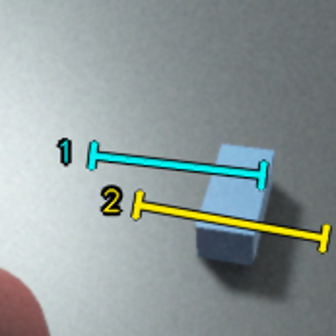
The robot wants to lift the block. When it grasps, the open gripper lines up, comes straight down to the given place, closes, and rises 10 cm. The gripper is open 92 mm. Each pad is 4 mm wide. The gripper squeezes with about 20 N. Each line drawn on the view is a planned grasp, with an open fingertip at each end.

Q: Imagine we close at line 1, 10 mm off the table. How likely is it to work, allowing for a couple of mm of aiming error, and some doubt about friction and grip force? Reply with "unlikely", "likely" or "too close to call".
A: unlikely
